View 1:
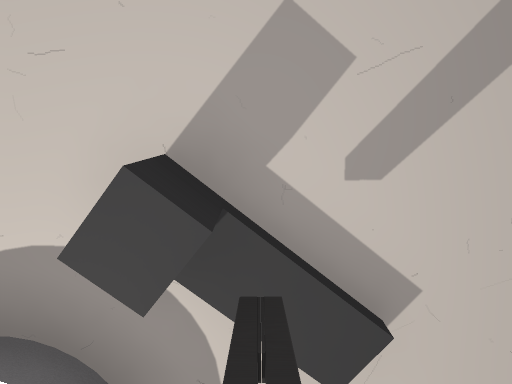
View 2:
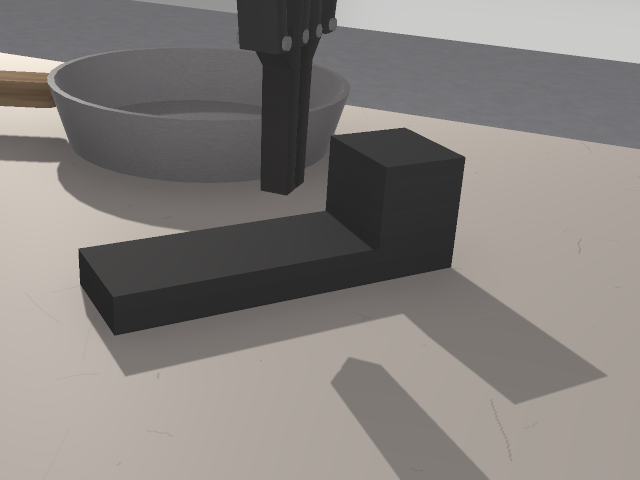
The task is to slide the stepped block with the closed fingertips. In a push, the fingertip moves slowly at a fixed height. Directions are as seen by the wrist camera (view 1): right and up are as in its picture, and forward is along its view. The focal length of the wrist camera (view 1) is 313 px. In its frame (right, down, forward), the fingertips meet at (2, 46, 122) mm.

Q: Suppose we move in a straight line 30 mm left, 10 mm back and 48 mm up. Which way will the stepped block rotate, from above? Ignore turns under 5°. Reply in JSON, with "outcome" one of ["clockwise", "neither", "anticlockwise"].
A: {"outcome": "anticlockwise"}

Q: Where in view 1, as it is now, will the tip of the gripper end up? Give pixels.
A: (178, 184)

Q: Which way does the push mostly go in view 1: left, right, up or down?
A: up

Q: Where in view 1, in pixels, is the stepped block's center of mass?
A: (220, 262)

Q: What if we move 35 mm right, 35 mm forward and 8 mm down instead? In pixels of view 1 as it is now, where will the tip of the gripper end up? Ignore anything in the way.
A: (330, 299)

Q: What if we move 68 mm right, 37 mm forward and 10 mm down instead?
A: (393, 301)

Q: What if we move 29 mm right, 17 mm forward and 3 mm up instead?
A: (325, 286)
